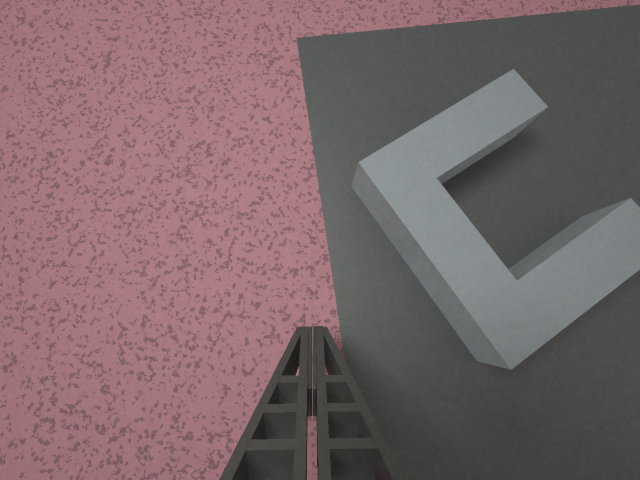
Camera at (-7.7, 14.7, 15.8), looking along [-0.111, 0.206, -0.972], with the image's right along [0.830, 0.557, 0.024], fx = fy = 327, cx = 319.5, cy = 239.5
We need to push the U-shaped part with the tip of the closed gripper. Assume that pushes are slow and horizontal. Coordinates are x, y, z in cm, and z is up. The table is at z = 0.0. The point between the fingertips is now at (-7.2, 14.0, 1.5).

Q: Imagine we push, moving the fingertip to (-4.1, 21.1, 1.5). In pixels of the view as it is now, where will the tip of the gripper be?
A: (459, 241)

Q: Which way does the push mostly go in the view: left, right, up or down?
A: right

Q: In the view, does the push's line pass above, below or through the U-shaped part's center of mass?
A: Through it

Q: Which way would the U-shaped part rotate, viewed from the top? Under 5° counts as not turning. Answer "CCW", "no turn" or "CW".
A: no turn

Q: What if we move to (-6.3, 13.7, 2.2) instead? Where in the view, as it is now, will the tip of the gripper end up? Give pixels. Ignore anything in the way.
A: (328, 359)

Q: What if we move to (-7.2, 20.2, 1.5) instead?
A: (389, 219)

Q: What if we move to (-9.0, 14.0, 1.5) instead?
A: (276, 314)
